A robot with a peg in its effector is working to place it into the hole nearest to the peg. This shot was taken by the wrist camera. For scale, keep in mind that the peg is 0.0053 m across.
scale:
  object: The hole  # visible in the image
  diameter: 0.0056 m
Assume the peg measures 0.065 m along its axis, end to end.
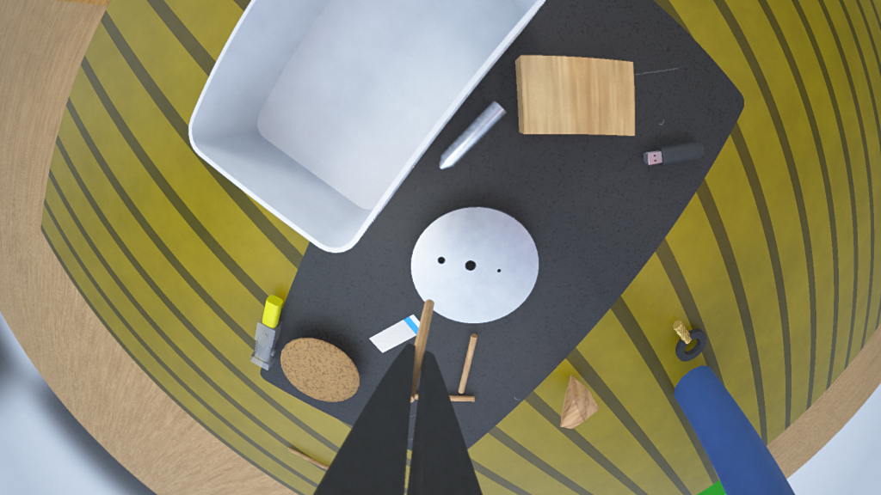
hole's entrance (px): (441, 260)
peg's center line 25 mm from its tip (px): (422, 334)
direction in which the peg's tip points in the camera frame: [0.11, -0.48, 0.87]
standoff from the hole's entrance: 53.6 mm
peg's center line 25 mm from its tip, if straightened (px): (425, 329)
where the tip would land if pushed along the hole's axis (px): (435, 263)
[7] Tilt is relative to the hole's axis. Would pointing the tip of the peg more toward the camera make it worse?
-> Yes
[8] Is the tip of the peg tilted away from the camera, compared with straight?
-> No
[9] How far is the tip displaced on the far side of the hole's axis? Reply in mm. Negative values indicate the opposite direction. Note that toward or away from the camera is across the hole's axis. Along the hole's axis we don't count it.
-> 2.6
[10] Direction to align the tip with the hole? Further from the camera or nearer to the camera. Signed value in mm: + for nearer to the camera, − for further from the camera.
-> 2.6
